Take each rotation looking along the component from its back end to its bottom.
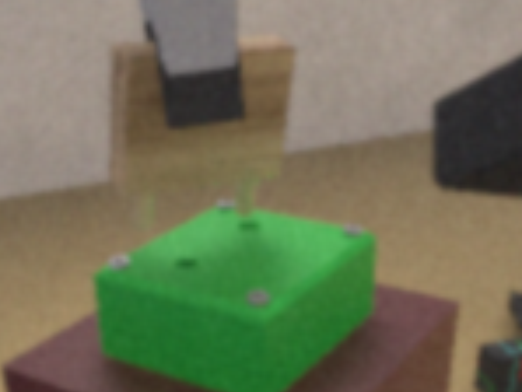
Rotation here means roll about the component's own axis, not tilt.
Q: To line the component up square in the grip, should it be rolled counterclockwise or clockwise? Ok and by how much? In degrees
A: clockwise, 17.6°
